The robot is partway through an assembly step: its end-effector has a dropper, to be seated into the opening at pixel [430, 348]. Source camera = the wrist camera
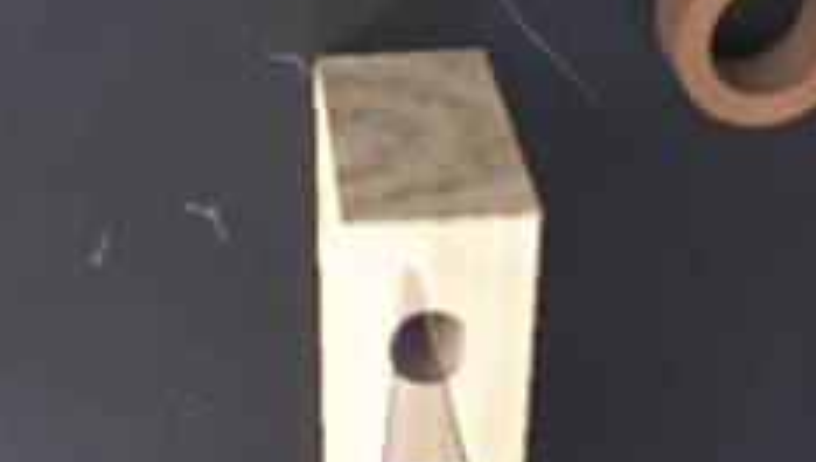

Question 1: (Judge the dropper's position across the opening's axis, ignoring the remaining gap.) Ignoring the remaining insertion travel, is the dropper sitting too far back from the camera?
No.
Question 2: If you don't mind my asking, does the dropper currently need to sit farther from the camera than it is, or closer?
farther
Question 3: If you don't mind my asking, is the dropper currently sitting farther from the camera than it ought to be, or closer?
closer
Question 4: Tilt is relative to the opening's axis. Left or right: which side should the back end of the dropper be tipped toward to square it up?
Right
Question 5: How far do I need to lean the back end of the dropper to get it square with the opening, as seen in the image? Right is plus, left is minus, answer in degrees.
4°
